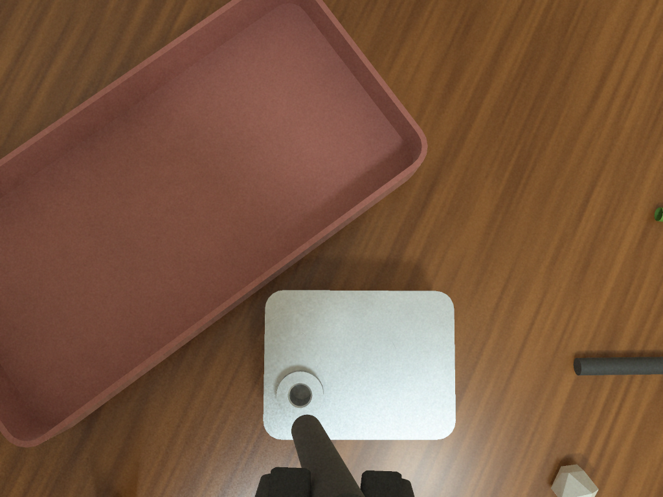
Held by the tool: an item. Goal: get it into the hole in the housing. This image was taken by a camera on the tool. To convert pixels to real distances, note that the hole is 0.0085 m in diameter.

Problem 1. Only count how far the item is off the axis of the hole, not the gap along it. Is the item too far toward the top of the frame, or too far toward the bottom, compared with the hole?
Too far toward the top
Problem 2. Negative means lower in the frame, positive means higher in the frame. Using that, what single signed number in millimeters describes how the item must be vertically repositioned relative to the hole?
-4.5 mm
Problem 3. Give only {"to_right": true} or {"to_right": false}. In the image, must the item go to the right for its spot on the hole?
{"to_right": false}
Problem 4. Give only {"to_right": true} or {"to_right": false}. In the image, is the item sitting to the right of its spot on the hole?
{"to_right": true}
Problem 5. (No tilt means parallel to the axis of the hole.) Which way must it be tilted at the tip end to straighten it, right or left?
right
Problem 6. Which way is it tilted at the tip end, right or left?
left
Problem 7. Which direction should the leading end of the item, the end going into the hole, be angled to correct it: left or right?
right
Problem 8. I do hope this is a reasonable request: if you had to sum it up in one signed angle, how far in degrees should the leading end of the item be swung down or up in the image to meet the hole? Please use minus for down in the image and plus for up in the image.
+2°
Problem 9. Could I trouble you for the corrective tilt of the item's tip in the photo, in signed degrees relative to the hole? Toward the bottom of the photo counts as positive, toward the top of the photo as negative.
-2°
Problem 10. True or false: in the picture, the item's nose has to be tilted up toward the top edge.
True
